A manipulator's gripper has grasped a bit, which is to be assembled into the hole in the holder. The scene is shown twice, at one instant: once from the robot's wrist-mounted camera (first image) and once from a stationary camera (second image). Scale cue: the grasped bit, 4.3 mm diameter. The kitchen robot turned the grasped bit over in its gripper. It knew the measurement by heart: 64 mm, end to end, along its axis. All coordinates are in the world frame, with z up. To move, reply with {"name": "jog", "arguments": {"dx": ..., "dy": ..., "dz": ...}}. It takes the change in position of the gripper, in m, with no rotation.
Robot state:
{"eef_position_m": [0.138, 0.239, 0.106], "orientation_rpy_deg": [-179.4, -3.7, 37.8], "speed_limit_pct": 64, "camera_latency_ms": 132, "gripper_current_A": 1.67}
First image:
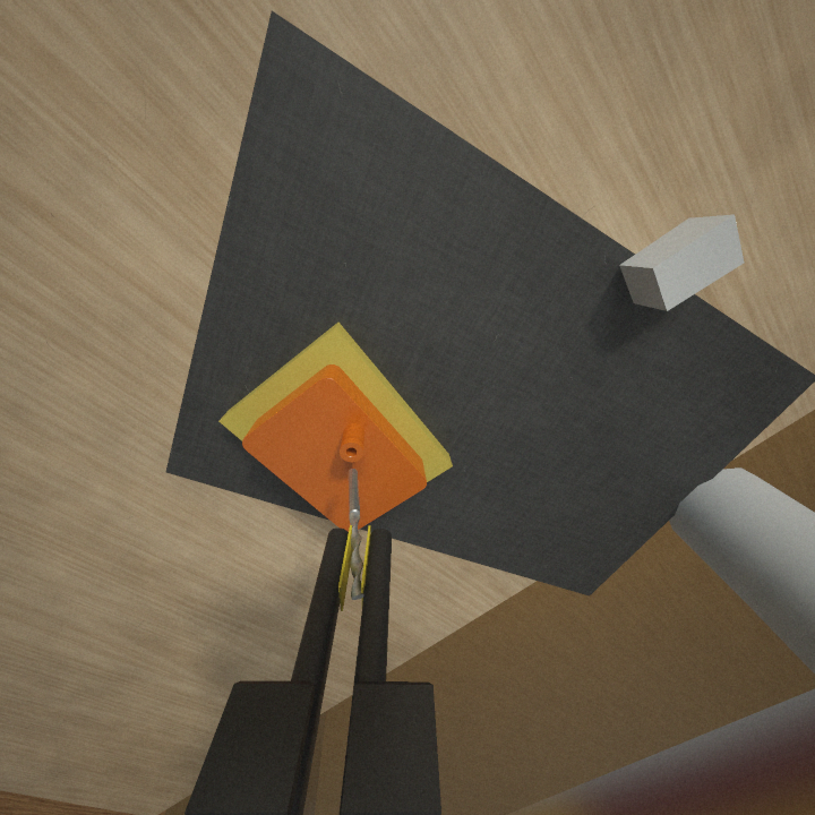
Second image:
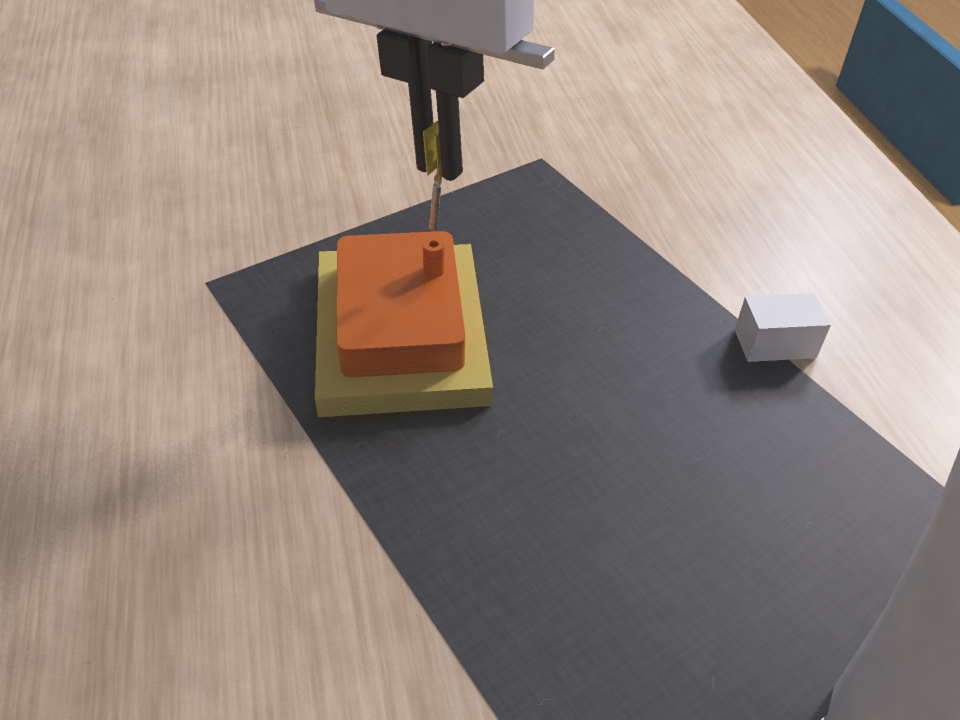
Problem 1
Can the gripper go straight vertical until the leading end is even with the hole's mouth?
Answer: {"name": "jog", "arguments": {"dx": 0.000, "dy": 0.000, "dz": -0.013}}

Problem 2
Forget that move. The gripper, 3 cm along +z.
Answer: {"name": "jog", "arguments": {"dx": 0.000, "dy": 0.000, "dz": 0.030}}
